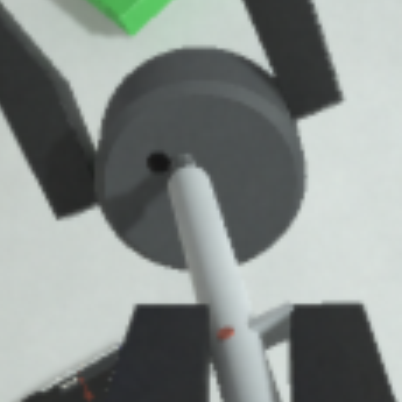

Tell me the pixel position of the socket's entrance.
(158, 162)
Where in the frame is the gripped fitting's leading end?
(182, 162)
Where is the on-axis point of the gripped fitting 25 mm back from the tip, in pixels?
(204, 239)
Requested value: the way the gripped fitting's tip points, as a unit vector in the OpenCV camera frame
[-0.17, -0.48, 0.86]
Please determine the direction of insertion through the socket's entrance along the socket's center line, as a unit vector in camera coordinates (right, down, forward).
[-0.05, -0.49, 0.87]
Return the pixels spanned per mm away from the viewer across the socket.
5.9
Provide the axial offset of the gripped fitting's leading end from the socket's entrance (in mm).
0.3
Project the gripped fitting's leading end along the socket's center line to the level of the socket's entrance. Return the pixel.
(182, 161)
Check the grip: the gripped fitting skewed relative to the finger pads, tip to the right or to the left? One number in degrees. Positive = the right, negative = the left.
-10
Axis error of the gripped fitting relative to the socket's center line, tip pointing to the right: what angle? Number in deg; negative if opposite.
-7
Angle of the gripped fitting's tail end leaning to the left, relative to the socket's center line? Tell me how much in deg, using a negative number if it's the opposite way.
-7
